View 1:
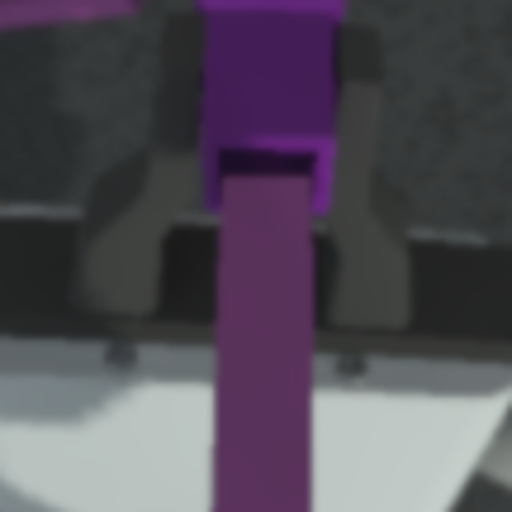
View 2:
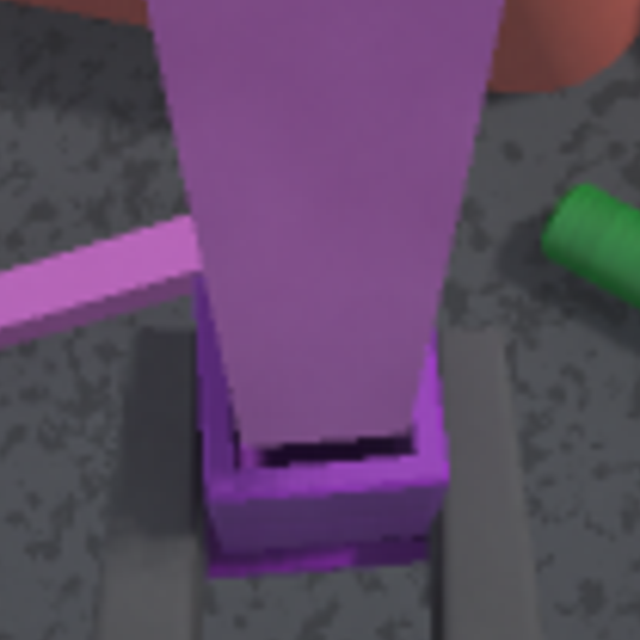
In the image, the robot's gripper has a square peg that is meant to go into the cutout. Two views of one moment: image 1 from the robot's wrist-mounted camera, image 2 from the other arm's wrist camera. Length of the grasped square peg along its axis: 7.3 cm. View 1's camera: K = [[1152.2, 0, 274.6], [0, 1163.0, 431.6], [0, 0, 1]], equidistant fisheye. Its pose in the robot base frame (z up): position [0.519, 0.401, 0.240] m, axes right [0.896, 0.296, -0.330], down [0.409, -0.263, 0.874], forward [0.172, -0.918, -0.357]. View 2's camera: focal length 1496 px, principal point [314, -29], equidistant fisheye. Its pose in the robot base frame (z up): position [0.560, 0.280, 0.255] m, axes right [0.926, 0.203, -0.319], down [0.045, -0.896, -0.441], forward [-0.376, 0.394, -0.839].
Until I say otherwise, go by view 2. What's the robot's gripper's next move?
It's lined up and straight, so slide it straight in.
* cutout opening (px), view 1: [267, 178]
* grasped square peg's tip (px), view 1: [266, 202]
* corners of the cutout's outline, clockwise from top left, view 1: [217, 148], [317, 150], [313, 207], [220, 206]
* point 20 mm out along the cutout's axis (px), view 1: [265, 337]
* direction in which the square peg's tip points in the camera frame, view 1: [0.01, -0.92, 0.40]
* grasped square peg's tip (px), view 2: [318, 362]
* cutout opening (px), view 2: [318, 376]
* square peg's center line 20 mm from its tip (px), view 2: [317, 240]
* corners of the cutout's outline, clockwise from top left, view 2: [223, 298], [398, 285], [417, 455], [234, 469]
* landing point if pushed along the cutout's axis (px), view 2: [318, 377]
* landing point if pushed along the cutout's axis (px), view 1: [266, 179]
